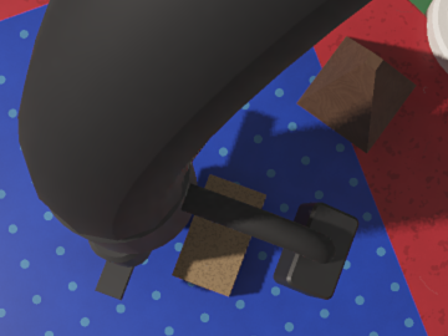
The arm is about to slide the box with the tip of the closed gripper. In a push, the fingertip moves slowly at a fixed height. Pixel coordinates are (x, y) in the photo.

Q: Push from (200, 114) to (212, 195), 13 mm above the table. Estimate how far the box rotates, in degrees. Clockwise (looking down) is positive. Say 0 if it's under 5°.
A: 0
